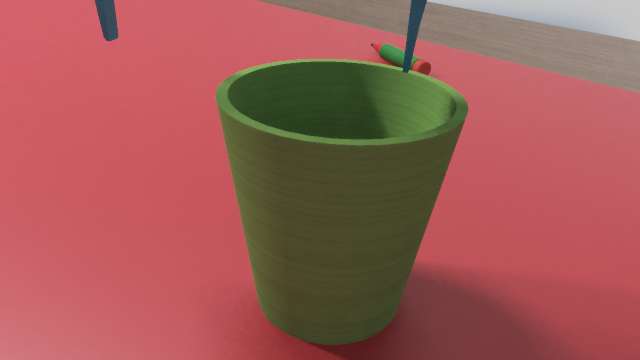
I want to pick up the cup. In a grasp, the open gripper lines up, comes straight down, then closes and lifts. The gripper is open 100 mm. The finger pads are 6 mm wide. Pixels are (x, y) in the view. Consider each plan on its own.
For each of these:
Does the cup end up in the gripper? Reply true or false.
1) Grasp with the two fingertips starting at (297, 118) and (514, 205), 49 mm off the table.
false
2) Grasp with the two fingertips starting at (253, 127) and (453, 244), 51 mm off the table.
true
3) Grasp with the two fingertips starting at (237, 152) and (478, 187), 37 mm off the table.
false
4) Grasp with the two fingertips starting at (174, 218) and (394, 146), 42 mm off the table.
true
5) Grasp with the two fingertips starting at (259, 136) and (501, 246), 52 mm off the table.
true
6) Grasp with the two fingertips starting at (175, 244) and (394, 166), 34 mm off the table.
true
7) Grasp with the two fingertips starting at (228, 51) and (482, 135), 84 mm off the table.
false
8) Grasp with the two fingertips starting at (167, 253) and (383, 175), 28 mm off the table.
true
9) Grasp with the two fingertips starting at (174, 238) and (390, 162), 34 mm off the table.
true
